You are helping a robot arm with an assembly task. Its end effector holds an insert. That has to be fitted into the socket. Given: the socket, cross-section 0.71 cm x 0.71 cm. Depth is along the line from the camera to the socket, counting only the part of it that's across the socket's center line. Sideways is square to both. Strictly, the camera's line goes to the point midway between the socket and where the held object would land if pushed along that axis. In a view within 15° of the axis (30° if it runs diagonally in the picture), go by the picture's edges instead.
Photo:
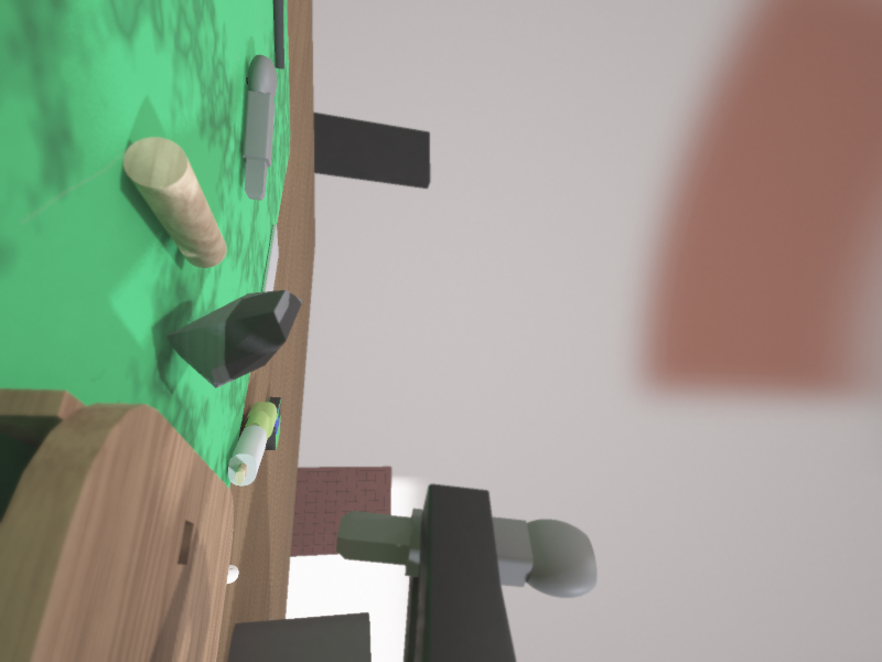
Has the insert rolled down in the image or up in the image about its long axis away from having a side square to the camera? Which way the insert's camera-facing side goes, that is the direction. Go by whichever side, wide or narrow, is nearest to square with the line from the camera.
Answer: Up
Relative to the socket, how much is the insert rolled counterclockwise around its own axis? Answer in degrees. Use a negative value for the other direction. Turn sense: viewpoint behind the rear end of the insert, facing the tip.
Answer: -31
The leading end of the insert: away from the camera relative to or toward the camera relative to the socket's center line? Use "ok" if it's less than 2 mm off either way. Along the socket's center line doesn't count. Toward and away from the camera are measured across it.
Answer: Away
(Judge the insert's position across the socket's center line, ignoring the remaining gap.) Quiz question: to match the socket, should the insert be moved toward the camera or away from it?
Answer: Toward it
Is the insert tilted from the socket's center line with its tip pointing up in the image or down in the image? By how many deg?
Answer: 8° up
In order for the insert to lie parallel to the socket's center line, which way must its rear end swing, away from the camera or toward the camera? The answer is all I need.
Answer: Away
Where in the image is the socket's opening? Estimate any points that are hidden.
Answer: x=186, y=542
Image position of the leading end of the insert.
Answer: x=338, y=534
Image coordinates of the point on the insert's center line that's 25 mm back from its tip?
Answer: x=456, y=546
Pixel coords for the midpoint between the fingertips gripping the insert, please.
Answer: x=447, y=531
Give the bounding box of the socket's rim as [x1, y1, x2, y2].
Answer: [177, 519, 193, 565]
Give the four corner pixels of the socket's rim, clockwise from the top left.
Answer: x=185, y=519, x=193, y=523, x=186, y=565, x=177, y=564
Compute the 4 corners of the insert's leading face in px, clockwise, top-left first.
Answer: x=341, y=517, x=340, y=531, x=336, y=551, x=337, y=536
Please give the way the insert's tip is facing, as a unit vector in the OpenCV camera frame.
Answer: [-0.99, -0.14, -0.09]
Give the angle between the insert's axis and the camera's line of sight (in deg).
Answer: 86
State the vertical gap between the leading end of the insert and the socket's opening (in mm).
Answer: 27.4
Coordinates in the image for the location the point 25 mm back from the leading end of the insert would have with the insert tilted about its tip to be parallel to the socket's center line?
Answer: x=454, y=529
